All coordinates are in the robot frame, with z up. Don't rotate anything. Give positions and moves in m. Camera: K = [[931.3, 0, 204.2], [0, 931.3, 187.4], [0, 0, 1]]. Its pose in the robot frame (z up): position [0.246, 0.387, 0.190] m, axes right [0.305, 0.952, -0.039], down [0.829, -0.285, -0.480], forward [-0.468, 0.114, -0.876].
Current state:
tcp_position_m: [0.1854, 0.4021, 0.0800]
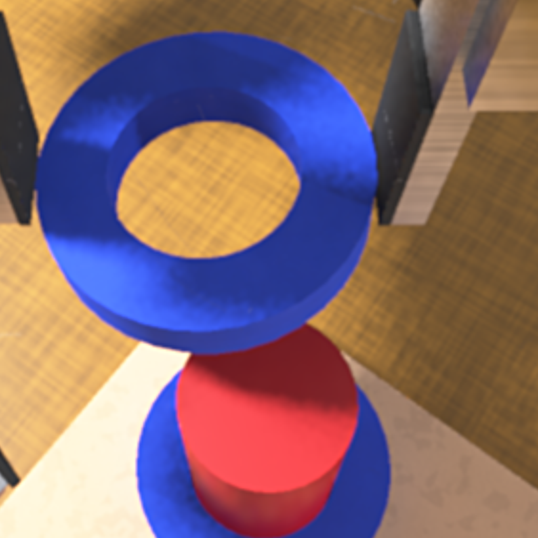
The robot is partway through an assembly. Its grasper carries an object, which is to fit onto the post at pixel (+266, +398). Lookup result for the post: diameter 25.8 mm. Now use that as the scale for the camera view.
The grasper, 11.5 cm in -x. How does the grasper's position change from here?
[-0.1150, 0.0000, 0.0000]
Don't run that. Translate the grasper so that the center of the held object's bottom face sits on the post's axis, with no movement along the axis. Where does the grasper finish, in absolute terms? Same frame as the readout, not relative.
[0.2116, 0.4018, 0.0800]
